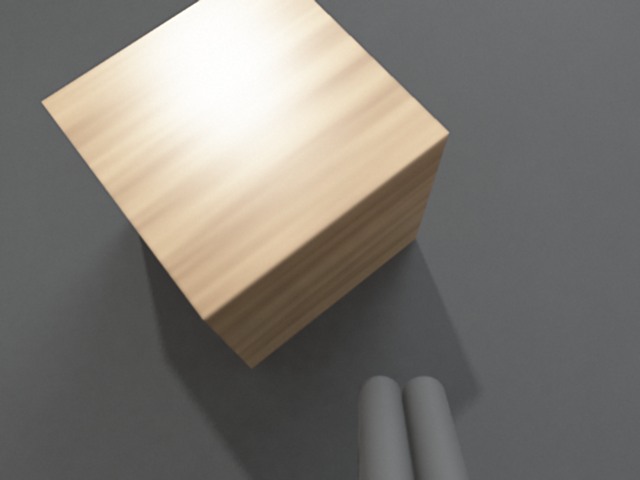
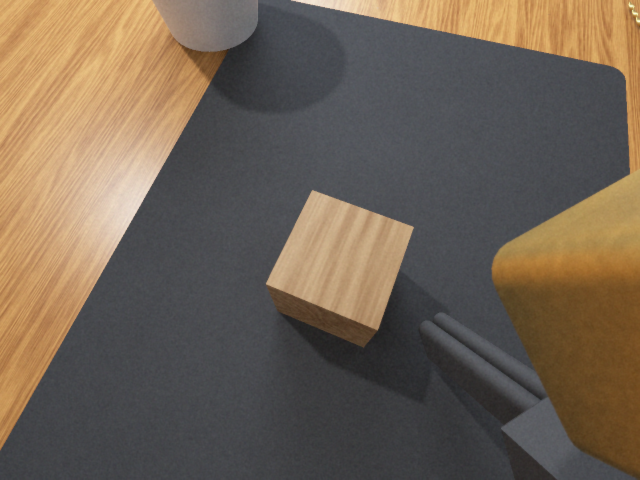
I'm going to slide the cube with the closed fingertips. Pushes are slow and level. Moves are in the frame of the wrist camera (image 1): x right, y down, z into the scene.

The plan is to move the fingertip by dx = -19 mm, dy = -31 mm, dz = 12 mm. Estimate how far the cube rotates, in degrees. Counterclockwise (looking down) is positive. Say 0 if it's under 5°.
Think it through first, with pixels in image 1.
The push goes from (399, 421) to (299, 250).
In image 1, it goes mostly up.
The center of mass is at (259, 181). Projected to the push's height, it's at (266, 203).
The push's line passes through the center of mass.
Pushing up, through the center of mass, slides it with almost no turn.
Answer: 0
